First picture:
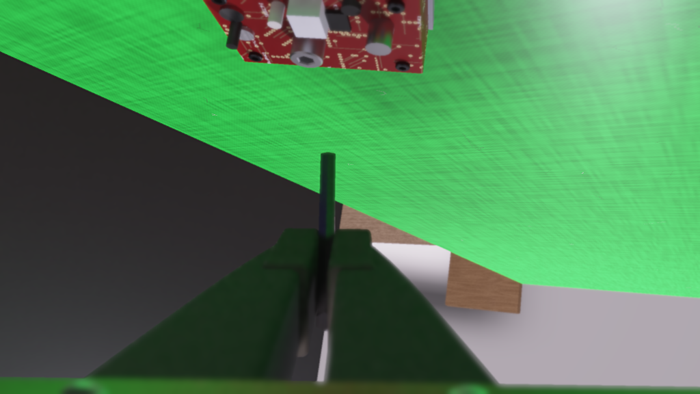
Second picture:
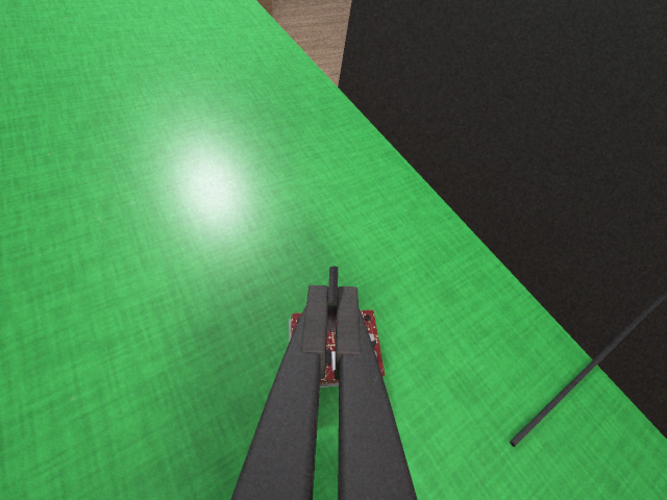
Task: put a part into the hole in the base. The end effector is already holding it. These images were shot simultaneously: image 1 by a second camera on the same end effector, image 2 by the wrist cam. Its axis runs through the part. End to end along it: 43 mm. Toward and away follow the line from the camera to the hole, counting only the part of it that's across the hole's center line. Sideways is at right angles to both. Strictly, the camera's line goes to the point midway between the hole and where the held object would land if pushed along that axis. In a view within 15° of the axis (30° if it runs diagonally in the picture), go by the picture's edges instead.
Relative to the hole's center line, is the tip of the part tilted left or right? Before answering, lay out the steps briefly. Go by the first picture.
Tip at [328, 154]
30 mm back along its center line: [325, 275]
If it were straight, that would be at [309, 274]
The difference has a component of 16.0 px right
At about 4.23 px/mm, that's 16.0 / 4.23 = 3.8 mm
Its tail end leans asin(3.8 / 30) = 7° that way, so its tip points left
Answer: Left

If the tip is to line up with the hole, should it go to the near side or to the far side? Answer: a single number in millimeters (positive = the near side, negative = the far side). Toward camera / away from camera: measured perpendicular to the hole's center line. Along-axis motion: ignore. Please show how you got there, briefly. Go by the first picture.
The first picture: tip at [328, 154], hole at [305, 60]
The second picture: tip at [331, 328], hole at [342, 333]
Let g be the gap along the axis, d the offset away from the first picture's camera, and s the offset to the right in the first picture
s ≈ 9.6 mm
In the first picture it looks 21.2 mm out along the axis: 0.91 g + 0.42 d - 0.01 s = 21.2
In the second picture it looks -1.2 mm out along the axis: 0.33 g + 0.88 d - 0.35 s = -1.2
Solving: g = 26.9 mm, d = -7.6 mm
Answer: -7.6

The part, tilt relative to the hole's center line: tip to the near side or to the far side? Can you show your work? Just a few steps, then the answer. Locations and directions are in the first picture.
If it were straight, the part would be seen about 74° from end-on
It's seen about 72° from end-on
Its tail end leans 74 - 72 = 2° to the near side, so its tip points to the far side
Answer: Far side

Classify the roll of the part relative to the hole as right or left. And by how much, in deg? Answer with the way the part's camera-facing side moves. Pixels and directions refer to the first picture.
Can't tell exactly from this view: somewhere between 4° right and 32° right. A closer look or another angle would help.
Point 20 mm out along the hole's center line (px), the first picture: [294, 130]
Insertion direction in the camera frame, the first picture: [0.14, -0.97, 0.22]
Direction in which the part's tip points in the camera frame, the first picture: [0.01, -0.97, 0.24]
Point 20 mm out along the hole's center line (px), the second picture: [348, 322]
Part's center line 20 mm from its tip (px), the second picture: [332, 316]
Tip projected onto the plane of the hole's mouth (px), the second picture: [325, 342]
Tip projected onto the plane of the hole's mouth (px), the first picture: [343, 54]

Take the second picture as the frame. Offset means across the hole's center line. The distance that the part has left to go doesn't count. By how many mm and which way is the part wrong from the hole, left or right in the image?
6.6 mm left
